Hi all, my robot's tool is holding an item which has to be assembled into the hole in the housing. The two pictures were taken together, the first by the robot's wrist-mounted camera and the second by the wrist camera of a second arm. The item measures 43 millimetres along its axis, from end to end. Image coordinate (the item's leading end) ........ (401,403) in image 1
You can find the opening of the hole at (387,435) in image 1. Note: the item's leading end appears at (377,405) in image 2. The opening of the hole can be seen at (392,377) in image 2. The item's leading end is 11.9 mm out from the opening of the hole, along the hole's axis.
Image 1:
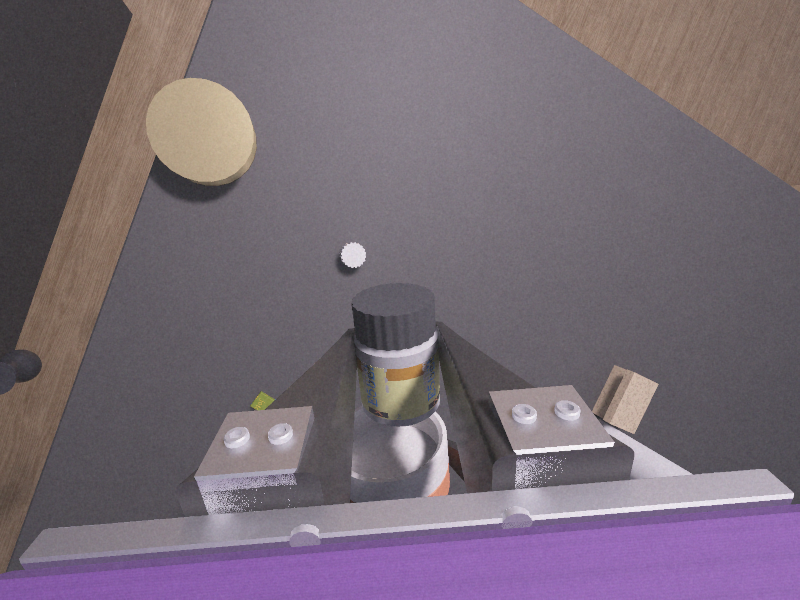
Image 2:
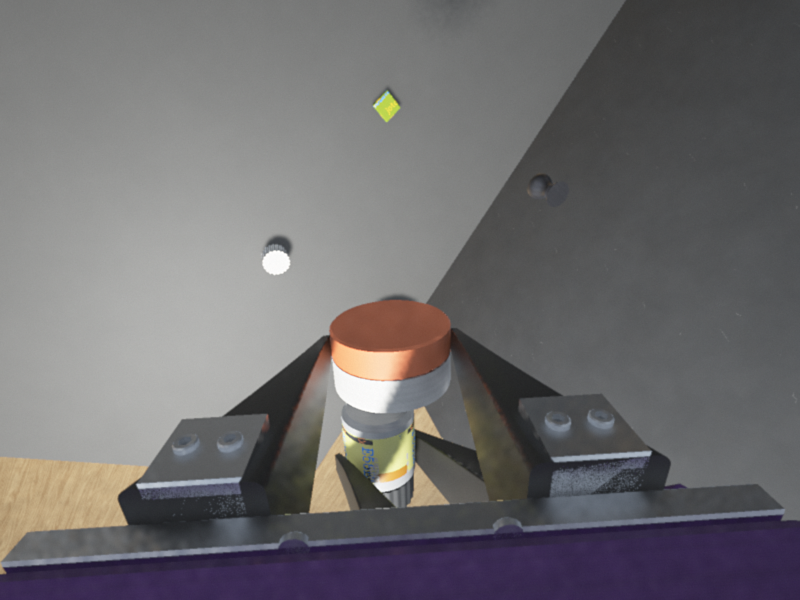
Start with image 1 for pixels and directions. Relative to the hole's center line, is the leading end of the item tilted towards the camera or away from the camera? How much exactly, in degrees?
Away, 1°

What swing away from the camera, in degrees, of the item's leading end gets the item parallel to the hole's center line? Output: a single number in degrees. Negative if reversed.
-1
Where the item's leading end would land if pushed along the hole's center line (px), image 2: (375,379)
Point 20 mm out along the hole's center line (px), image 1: (382,391)
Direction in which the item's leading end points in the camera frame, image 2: [-0.03, -0.94, -0.33]
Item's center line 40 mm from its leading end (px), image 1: (393,306)

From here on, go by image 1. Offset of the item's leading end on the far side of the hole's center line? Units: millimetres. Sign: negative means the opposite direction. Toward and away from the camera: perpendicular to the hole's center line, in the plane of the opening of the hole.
2.2

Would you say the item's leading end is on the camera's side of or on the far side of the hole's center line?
Far side
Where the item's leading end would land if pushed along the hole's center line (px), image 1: (404,428)
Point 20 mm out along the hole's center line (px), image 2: (395,419)

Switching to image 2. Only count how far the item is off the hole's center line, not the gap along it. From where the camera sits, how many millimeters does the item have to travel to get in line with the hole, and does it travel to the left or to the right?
6.7 mm, to the right

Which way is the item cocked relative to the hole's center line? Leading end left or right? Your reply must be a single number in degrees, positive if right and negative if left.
1
